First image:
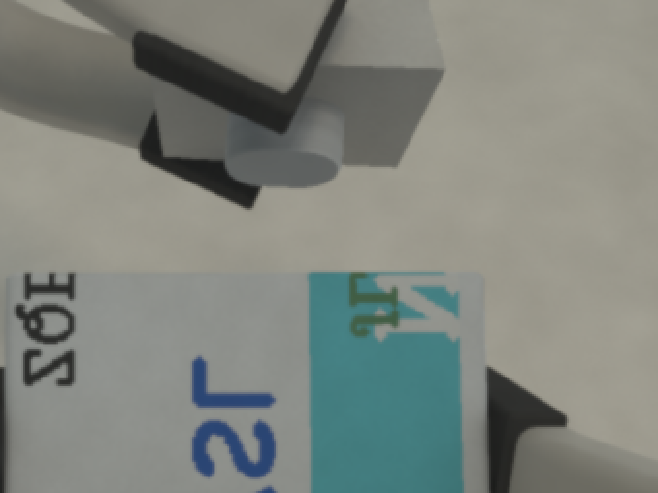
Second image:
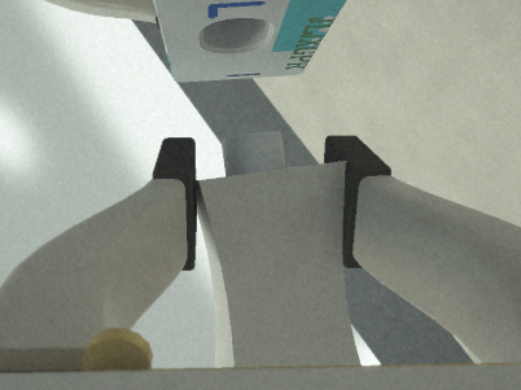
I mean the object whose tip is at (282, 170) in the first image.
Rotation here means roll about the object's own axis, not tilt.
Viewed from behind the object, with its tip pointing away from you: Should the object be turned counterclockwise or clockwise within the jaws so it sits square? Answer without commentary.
counterclockwise
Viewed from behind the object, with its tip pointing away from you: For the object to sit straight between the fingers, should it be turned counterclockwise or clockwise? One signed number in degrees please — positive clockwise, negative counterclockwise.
-6
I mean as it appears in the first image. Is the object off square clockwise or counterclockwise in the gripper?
counterclockwise
